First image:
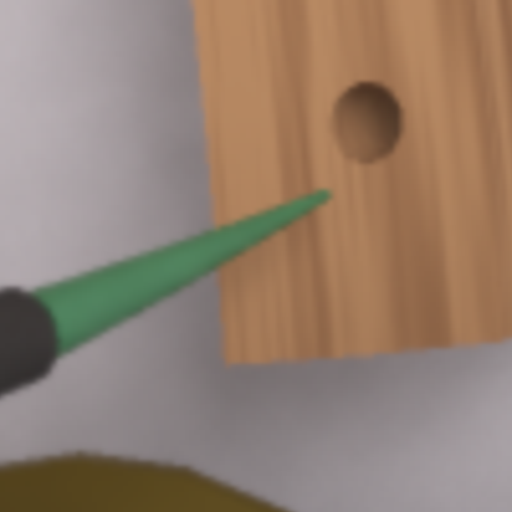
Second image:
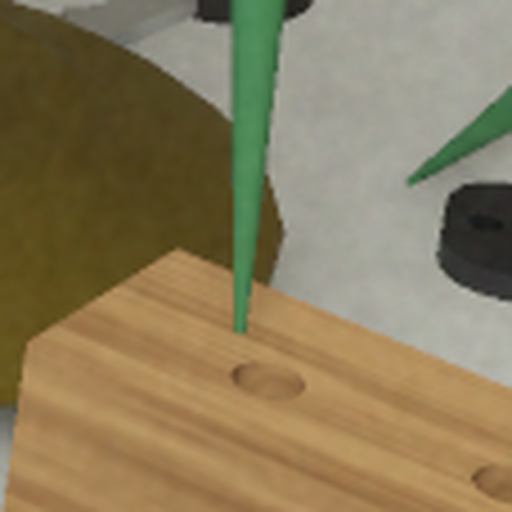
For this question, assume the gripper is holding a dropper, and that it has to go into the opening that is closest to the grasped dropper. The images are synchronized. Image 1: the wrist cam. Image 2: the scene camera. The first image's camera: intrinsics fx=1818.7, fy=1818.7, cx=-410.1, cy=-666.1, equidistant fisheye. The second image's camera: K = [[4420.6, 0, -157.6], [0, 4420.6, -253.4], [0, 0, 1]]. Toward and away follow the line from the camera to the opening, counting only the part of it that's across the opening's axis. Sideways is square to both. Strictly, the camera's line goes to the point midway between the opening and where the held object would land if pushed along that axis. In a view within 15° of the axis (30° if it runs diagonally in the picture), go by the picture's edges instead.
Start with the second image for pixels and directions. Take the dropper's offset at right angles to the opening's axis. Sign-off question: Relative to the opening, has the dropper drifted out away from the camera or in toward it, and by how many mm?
Out away from the camera, 5.2 mm
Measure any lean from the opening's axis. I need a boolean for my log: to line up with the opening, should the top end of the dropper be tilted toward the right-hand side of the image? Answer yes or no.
yes
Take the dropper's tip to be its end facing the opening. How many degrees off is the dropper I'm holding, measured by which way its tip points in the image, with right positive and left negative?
6°
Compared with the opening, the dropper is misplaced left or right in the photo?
Left
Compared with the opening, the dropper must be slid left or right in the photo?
Right
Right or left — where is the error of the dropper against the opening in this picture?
Left
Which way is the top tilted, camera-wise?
Away from the camera.
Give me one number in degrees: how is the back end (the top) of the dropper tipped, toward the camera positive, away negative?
-10°
